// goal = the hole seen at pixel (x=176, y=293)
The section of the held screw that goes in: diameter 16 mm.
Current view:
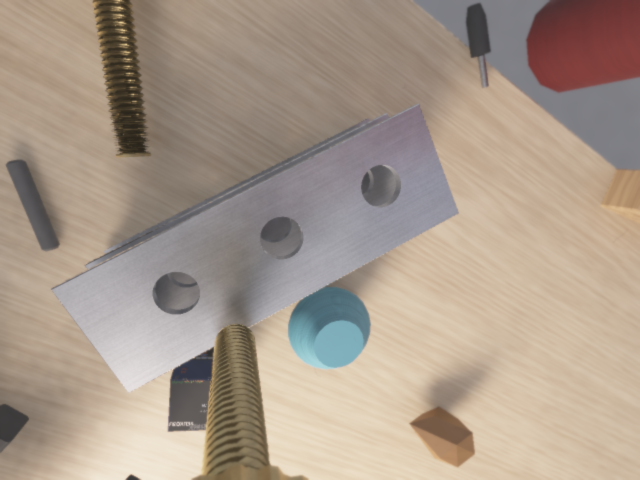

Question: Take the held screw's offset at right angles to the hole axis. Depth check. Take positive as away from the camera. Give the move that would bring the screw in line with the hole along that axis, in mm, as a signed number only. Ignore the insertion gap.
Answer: -14.4
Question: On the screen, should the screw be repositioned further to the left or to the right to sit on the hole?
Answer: It should be repositioned further to the left.
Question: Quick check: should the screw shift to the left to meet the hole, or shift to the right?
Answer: It should shift to the left.
